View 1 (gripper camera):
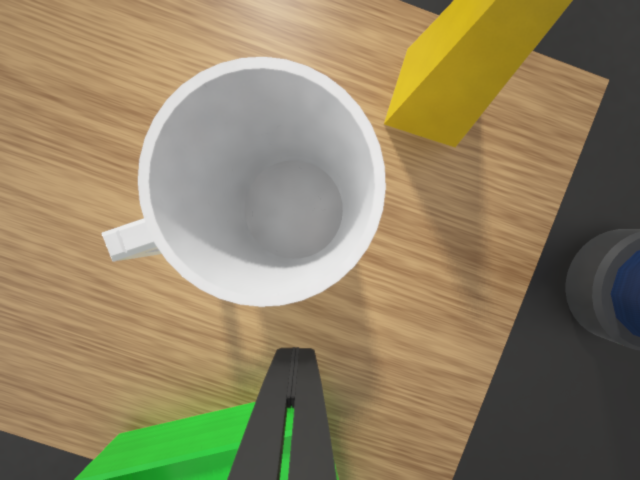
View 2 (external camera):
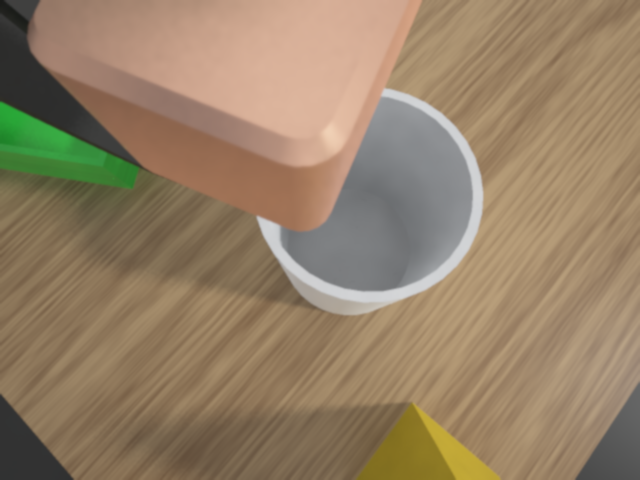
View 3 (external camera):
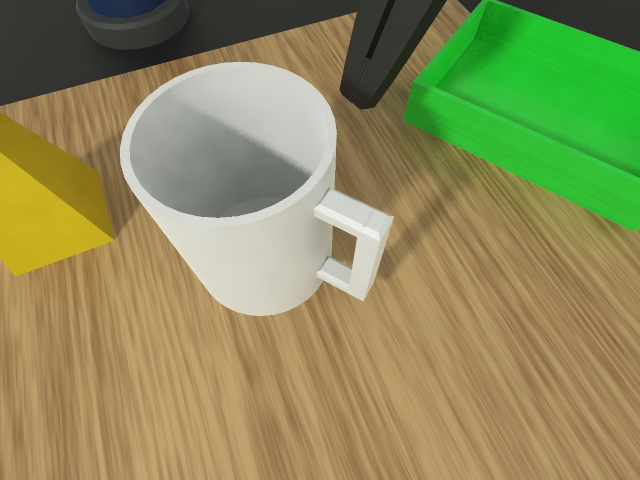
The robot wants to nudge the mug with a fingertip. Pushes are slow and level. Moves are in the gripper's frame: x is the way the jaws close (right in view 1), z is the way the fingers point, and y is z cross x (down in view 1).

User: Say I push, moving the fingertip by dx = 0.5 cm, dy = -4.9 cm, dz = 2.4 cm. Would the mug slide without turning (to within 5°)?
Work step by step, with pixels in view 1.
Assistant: The push goes from [296, 352] to [308, 245].
In view 1, it goes mostly up.
The center of mass is at [276, 207]. Projected to the push's height, it's at [269, 203].
The push's line passes right of the center of mass.
Pushing up, right of the center of mass, turns it counterclockwise.
Answer: No.

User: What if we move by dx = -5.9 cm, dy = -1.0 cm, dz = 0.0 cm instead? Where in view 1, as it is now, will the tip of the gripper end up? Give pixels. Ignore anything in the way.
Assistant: [174, 337]

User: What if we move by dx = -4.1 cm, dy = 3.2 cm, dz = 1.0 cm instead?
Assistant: [233, 369]
